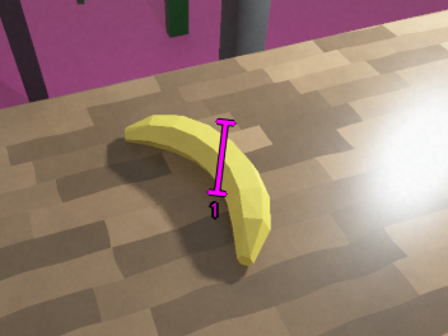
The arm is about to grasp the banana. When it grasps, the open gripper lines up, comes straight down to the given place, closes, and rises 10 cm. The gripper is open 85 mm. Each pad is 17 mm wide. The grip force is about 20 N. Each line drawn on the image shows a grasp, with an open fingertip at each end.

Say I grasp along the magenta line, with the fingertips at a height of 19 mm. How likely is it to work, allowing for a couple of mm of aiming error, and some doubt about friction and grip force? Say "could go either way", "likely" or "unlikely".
unlikely
